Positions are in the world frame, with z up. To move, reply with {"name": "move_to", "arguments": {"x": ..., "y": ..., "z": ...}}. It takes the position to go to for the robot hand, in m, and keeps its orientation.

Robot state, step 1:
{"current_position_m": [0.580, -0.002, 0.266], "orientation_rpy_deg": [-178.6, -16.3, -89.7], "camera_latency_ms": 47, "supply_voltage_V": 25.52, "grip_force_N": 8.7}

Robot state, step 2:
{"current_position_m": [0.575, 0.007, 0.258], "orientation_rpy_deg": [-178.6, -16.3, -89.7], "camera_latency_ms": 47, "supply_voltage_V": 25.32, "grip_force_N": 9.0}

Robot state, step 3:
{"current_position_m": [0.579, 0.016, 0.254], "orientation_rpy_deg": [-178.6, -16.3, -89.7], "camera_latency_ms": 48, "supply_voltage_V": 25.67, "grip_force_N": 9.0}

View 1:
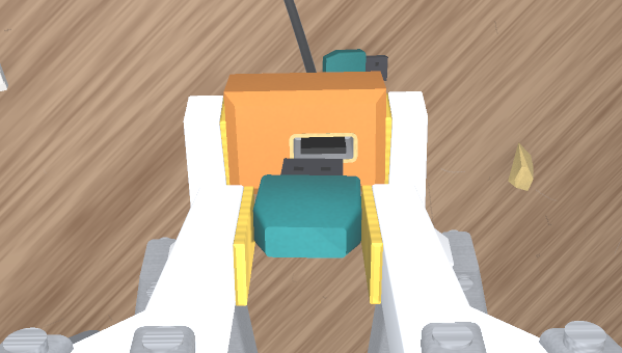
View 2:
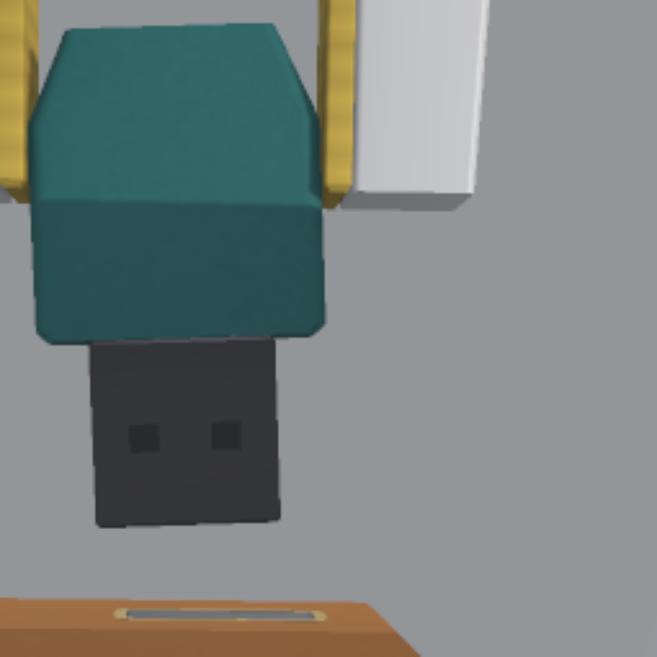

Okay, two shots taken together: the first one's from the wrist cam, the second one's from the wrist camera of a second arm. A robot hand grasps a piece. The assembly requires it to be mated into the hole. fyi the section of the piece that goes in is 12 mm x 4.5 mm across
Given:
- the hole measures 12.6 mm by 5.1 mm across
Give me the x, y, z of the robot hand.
[0.579, 0.016, 0.254]

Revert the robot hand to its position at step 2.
{"name": "move_to", "arguments": {"x": 0.575, "y": 0.007, "z": 0.258}}
